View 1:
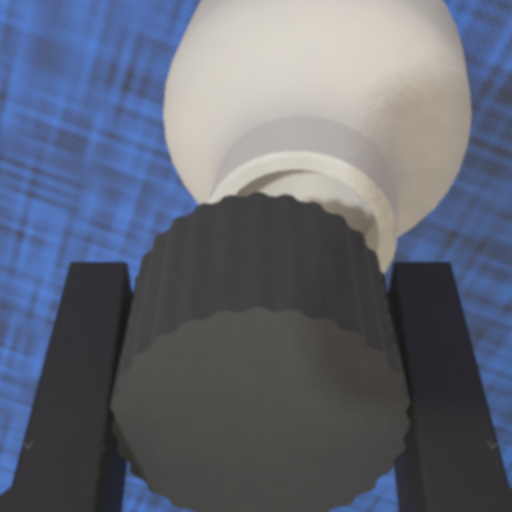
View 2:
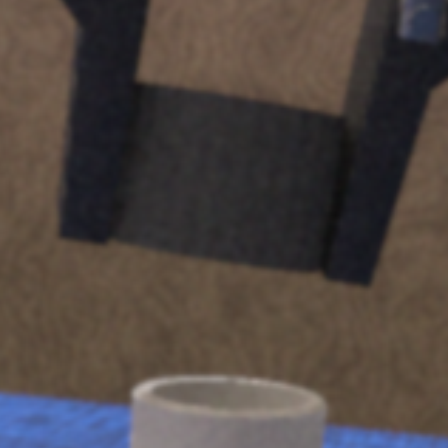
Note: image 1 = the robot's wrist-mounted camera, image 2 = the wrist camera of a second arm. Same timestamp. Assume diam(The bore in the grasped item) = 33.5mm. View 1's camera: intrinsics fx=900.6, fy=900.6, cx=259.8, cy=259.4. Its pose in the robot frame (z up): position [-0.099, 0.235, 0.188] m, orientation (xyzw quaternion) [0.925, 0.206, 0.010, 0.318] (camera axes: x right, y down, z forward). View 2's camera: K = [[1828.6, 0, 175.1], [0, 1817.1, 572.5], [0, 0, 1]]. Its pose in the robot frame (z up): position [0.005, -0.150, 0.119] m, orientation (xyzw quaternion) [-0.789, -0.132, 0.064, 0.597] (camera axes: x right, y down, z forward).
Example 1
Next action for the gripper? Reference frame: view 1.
Swing the grasped item's rear end 6° to the left and 3° further from the camera, pivoting on its leading end. Move the grasped item 5 mm to the right and 4 mm further from the camera. Then guide it straight on.
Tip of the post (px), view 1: (299, 237)
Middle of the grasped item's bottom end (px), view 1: (260, 301)
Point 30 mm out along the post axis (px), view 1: (283, 357)
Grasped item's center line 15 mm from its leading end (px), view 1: (260, 368)
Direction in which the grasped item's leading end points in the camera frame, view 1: [0.00, -0.56, 0.83]
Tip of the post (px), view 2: (229, 394)
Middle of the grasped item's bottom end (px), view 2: (211, 254)
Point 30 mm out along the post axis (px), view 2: (241, 217)
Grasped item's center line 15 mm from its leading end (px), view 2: (225, 165)
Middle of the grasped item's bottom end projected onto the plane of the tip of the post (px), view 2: (202, 388)
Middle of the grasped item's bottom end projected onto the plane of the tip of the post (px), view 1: (275, 214)
